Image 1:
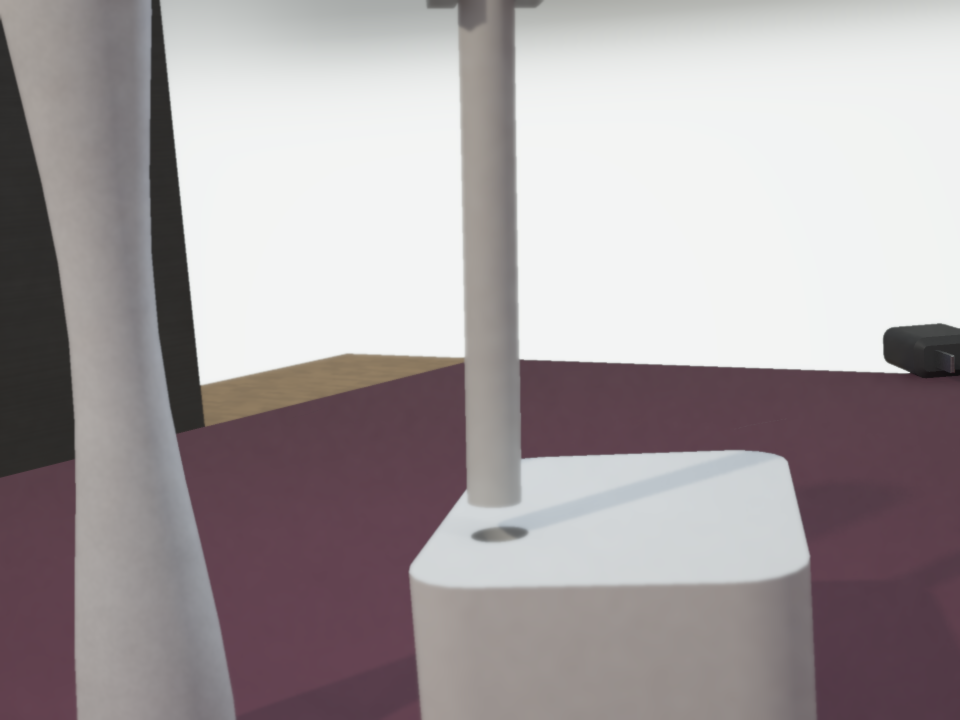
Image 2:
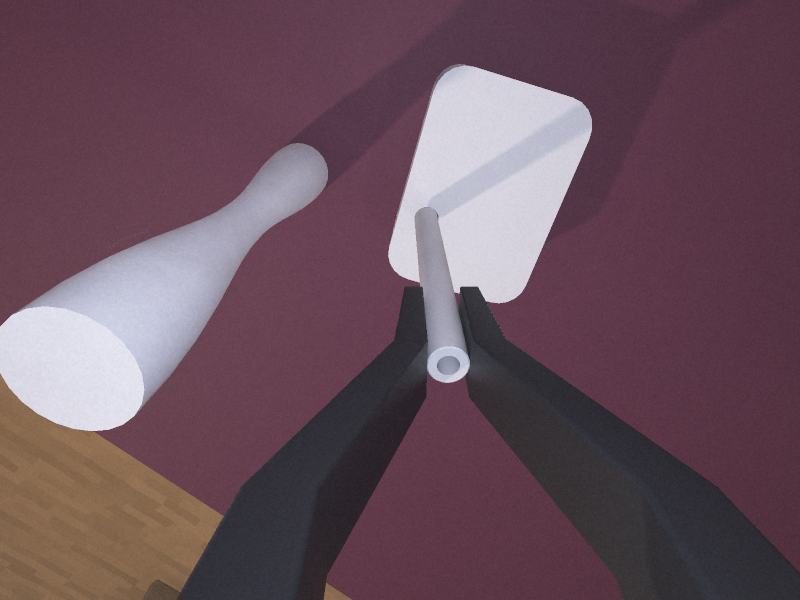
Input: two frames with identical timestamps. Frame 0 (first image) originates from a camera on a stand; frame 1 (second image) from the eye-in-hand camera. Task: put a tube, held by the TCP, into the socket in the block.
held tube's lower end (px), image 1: (494, 501)
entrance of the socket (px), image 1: (499, 534)
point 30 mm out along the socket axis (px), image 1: (484, 333)
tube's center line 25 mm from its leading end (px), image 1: (491, 334)
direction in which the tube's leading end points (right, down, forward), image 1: [0.02, 0.99, 0.13]
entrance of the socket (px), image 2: (426, 218)
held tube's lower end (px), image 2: (425, 218)
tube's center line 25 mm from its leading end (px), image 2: (429, 242)
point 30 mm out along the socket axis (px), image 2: (425, 246)
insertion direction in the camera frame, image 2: [0.06, -0.44, 0.90]
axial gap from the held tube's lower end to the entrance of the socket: 4.7 mm
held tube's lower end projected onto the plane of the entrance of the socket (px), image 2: (426, 214)
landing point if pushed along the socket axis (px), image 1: (496, 532)
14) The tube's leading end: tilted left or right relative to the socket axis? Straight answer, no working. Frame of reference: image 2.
left
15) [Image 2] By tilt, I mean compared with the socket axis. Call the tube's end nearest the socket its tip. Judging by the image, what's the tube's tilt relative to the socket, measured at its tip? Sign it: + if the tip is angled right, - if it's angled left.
-3.3°
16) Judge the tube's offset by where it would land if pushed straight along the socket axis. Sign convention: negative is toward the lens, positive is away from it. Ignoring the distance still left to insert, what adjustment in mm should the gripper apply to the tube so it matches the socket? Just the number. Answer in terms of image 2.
1.4
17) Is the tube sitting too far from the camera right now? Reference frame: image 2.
No
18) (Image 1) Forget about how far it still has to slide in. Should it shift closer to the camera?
Yes
